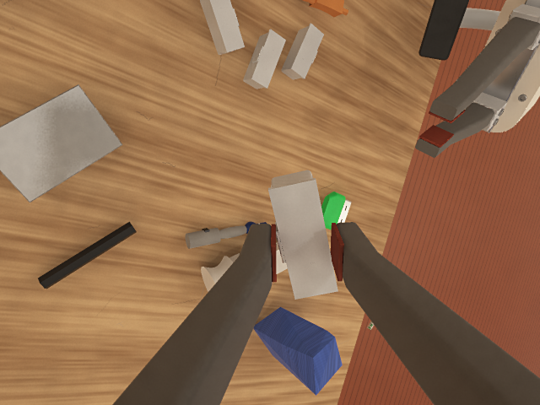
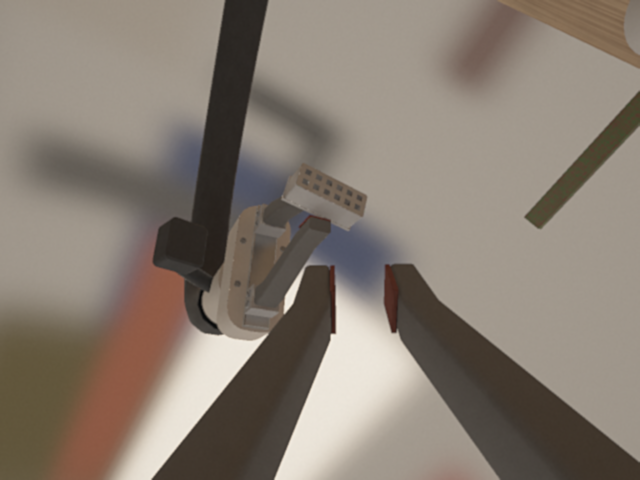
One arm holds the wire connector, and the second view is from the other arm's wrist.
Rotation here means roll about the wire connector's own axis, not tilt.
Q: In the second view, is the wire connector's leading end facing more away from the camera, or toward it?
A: toward
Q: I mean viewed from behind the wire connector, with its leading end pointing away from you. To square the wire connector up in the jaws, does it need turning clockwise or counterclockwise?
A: clockwise
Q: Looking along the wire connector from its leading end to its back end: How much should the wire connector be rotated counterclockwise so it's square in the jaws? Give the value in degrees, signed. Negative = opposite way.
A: 12
